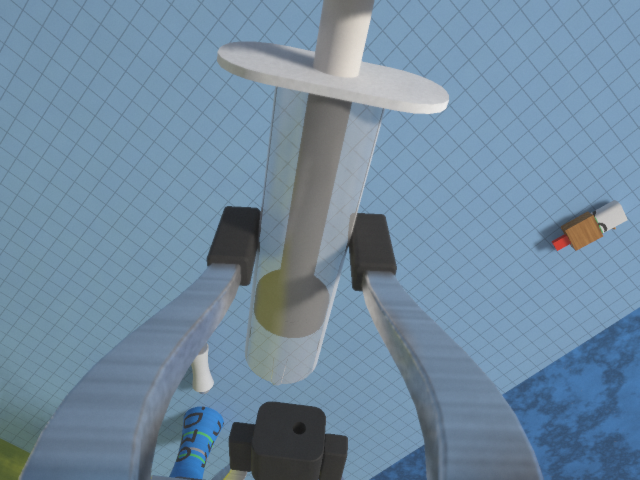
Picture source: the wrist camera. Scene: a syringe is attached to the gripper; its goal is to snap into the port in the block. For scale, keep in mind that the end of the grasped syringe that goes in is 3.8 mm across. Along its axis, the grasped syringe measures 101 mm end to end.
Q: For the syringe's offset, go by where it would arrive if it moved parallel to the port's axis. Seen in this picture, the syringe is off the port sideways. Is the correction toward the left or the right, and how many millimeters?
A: Toward the right, 8.2 mm
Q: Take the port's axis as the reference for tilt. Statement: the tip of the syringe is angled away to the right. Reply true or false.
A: false
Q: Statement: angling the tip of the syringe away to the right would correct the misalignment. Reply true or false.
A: true
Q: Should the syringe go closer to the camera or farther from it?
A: Farther
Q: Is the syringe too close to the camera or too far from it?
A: Too close
